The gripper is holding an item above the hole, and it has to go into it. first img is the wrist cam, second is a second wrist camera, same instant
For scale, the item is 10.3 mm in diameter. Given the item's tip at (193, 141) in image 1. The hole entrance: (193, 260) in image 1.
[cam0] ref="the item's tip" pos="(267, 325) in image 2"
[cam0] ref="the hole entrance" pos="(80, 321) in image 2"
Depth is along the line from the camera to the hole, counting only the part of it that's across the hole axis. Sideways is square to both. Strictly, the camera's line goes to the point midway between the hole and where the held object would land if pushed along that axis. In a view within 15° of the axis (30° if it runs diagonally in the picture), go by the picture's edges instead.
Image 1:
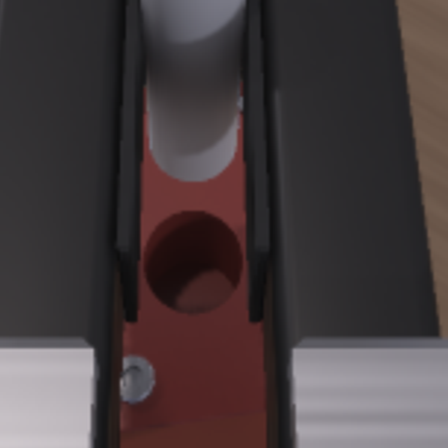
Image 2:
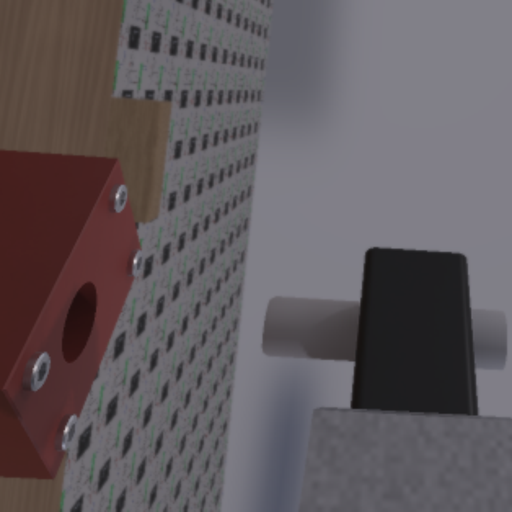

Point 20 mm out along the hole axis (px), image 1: (193, 202)
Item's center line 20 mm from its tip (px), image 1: (193, 58)
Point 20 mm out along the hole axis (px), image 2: (190, 328)
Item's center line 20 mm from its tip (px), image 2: (373, 332)
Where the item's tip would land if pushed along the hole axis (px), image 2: (84, 314)
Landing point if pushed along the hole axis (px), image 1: (193, 248)
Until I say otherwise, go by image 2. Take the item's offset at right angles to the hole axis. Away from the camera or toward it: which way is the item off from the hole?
away
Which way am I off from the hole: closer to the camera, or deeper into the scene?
Deeper into the scene.
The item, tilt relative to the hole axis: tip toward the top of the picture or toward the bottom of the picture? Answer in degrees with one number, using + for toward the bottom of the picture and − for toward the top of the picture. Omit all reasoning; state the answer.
0
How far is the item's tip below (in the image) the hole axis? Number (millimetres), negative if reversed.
-1.3
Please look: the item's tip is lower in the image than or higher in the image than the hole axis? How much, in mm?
1.3 mm higher
